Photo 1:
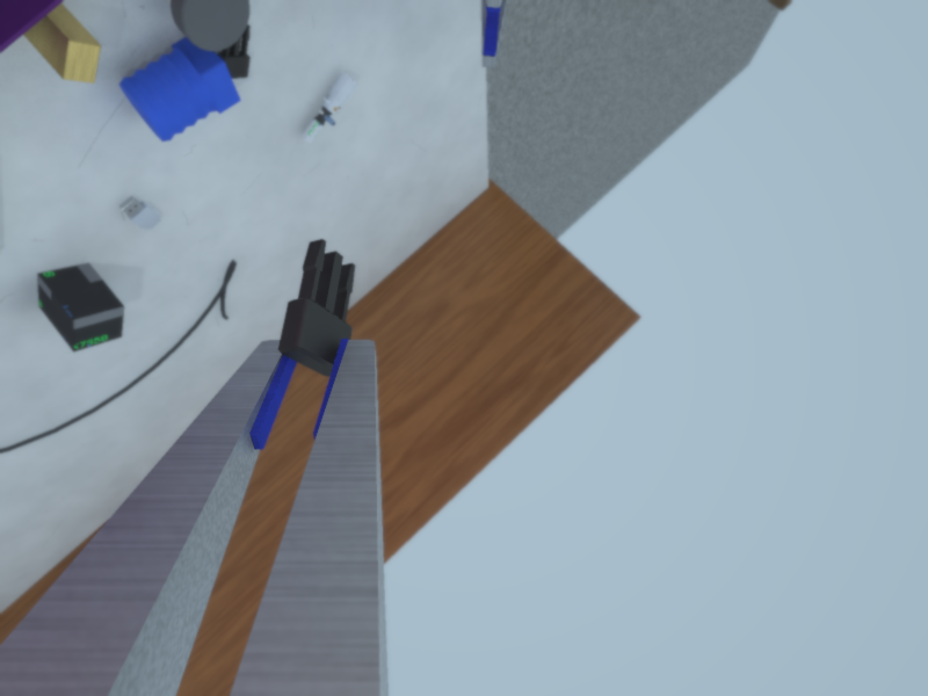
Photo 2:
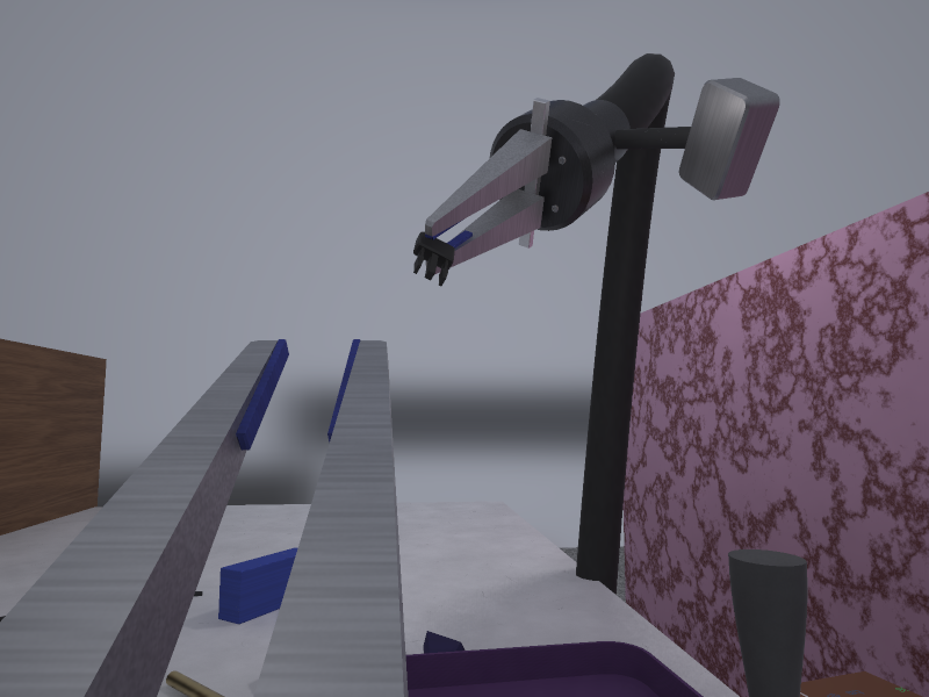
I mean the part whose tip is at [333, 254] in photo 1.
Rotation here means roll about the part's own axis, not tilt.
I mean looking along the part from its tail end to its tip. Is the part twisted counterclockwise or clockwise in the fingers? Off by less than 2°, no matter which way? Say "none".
counterclockwise
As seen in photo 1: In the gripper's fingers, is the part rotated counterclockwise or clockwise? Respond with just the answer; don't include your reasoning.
counterclockwise
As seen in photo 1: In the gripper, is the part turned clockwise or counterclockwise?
counterclockwise
